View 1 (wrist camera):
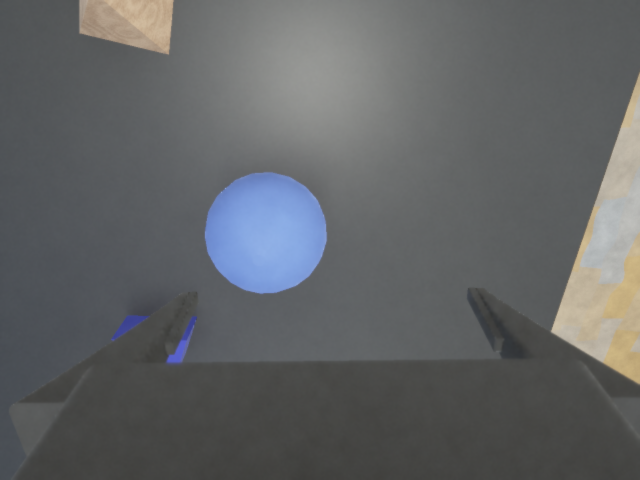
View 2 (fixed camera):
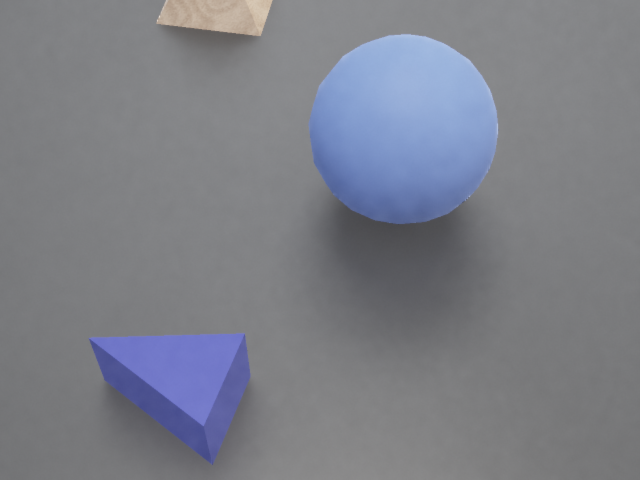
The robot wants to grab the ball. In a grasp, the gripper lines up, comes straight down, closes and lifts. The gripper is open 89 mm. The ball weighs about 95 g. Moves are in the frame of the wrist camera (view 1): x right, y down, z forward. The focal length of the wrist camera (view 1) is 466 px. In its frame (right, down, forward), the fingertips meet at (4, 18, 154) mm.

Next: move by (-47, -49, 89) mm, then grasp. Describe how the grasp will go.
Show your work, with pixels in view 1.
Open fingertips: (153, 182) and (323, 179)
Their height above the table: 39 mm
Way in: clear.
The fingers overlap it by 8 mm from their tips.
They only catch its edge, so the first finger pushes it aside.
Answer: A finger catches its edge, and pushes it aside.

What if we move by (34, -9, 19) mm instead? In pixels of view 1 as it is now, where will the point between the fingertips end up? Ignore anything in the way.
(421, 265)

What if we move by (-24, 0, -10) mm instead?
(256, 298)

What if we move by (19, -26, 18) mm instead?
(381, 218)

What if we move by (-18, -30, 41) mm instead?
(285, 212)

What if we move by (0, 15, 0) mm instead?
(331, 340)

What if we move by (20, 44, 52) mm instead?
(375, 380)

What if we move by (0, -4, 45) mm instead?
(329, 273)

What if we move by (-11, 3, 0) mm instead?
(297, 302)
